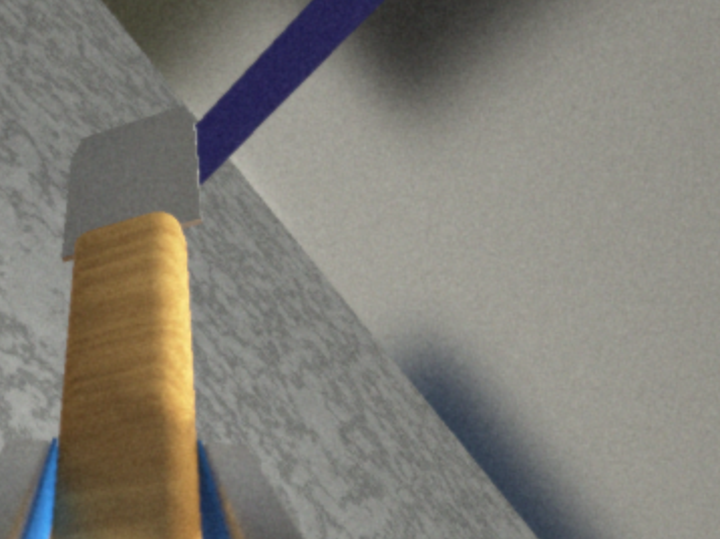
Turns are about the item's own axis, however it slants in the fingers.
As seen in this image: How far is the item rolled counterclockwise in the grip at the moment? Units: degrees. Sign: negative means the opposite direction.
20
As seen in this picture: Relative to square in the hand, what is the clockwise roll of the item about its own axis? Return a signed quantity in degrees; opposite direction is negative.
-20
